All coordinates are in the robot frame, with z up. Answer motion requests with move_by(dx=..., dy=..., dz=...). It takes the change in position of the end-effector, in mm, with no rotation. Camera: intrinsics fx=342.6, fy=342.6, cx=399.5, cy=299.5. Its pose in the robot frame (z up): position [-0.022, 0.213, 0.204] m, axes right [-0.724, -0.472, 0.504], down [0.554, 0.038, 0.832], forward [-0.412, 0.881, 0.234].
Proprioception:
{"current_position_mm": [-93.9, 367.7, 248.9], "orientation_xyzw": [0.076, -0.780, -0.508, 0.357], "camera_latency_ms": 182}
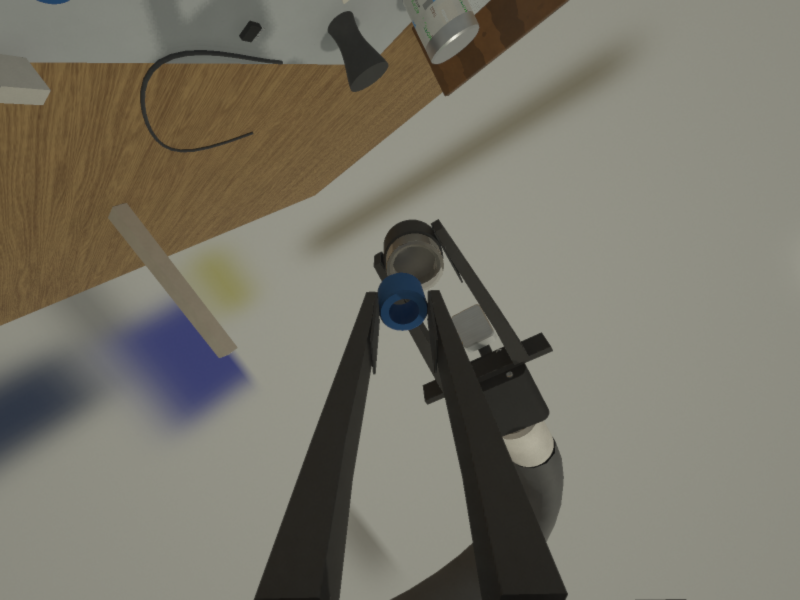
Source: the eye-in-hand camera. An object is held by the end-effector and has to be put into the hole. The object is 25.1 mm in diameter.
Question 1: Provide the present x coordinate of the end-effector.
-93.9 mm
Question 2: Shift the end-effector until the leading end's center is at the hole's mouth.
move_by(dx=-20.0, dy=6.7, dz=-4.7)
